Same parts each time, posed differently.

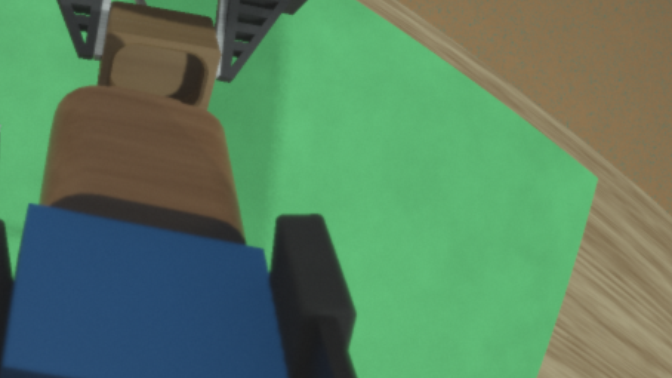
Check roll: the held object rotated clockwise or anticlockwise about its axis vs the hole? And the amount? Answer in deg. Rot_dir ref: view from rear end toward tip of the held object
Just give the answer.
clockwise, 5 degrees

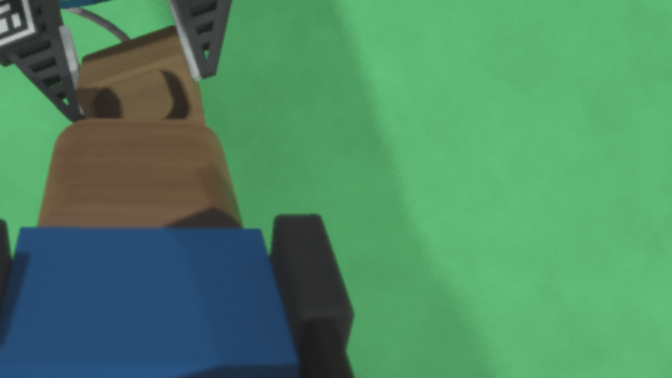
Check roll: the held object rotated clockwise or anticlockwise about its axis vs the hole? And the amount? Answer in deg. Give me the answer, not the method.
clockwise, 21 degrees

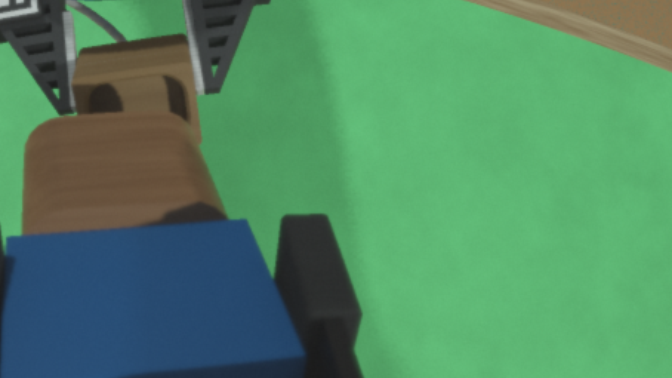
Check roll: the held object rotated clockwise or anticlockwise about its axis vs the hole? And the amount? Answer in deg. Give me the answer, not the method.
clockwise, 8 degrees

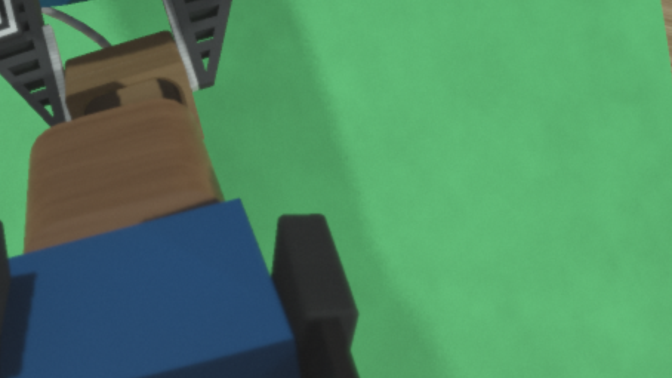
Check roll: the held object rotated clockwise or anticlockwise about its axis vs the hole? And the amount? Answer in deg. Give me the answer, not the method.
clockwise, 2 degrees

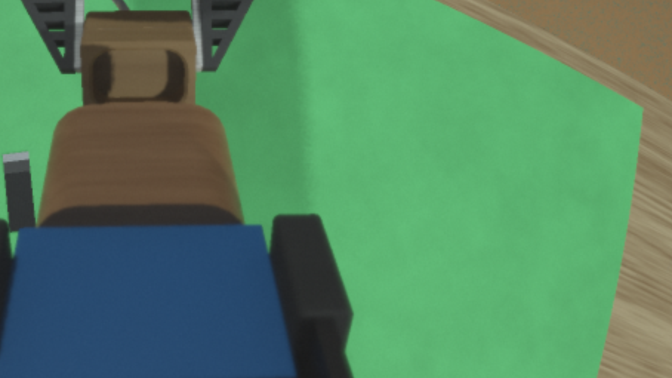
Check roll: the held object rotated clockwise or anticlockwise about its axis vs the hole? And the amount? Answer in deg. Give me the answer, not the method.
0 degrees

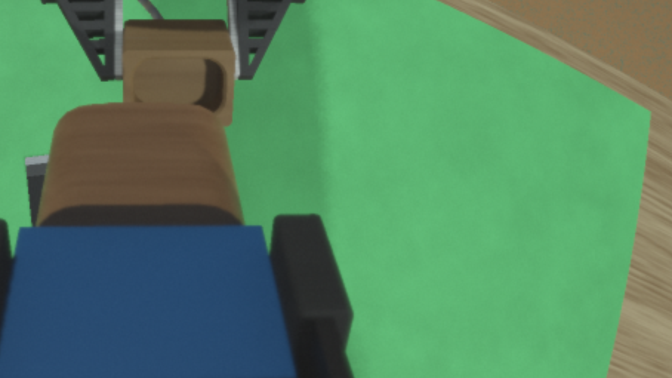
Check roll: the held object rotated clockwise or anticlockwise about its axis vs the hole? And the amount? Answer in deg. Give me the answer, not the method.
clockwise, 1 degree

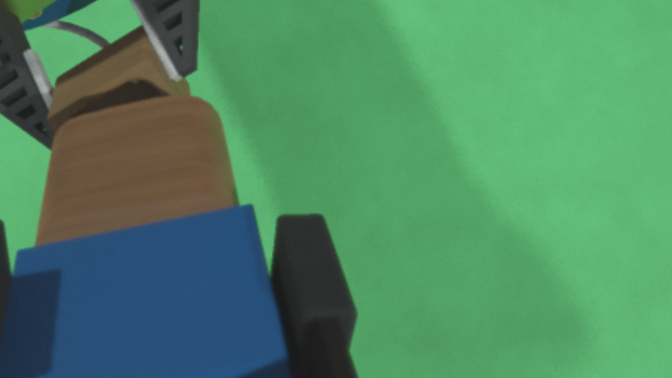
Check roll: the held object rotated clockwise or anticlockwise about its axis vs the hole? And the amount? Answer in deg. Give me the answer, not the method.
clockwise, 20 degrees
